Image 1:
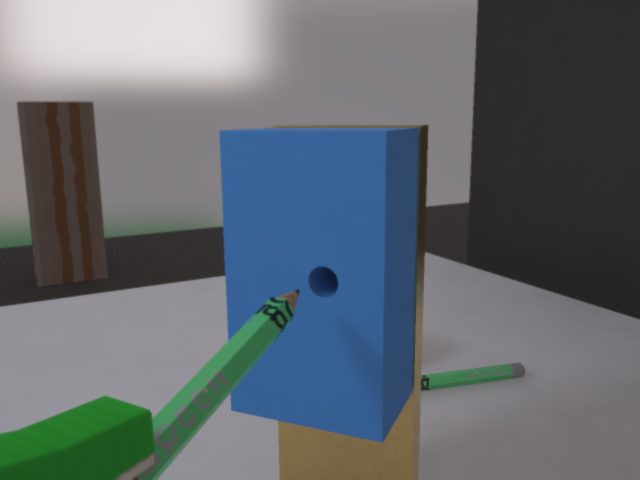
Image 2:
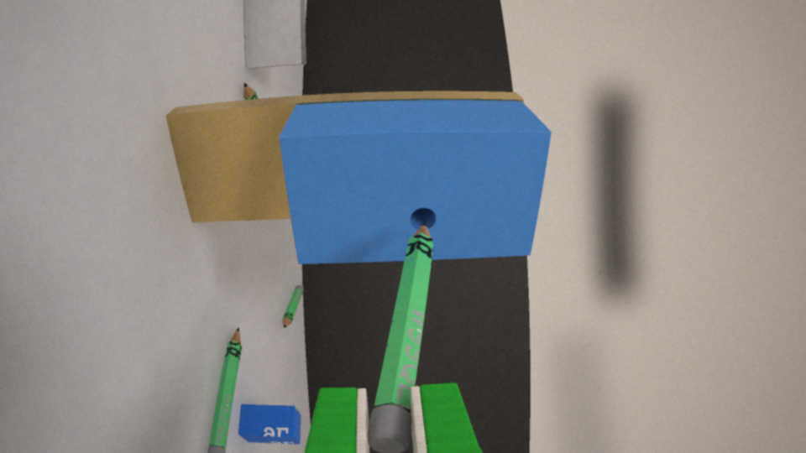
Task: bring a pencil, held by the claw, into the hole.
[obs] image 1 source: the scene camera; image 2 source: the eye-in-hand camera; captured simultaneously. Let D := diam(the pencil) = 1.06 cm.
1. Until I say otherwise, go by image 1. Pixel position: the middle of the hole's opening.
[323, 282]

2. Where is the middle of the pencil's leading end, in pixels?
[298, 290]

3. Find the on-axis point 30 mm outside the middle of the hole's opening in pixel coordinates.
[285, 307]

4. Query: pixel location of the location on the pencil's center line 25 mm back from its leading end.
[265, 327]

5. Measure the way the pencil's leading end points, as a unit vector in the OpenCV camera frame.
[0.37, -0.37, 0.85]

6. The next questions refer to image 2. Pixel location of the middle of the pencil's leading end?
[424, 224]

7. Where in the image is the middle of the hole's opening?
[423, 219]

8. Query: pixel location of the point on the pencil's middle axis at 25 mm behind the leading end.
[418, 261]

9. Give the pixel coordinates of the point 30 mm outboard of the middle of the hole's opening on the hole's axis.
[430, 260]

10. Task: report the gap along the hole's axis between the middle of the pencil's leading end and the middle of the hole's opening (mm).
11 mm

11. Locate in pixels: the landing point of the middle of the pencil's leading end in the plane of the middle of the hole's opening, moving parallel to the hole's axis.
[421, 210]

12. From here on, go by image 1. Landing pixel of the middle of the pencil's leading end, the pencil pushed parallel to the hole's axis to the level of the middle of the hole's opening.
[311, 282]

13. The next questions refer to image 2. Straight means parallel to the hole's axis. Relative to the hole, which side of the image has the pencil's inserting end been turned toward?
Right

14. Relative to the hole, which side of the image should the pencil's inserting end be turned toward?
Left

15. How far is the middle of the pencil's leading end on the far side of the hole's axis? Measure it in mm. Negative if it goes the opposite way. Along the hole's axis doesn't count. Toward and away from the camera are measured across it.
-5

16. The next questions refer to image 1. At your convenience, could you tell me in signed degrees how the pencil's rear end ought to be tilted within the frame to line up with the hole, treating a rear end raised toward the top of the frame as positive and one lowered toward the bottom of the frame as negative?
+11°

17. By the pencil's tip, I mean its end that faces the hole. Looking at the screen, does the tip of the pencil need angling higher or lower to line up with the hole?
Lower

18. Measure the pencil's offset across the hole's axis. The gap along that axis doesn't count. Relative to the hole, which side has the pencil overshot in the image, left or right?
Left

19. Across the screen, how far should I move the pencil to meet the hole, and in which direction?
5 mm to the right
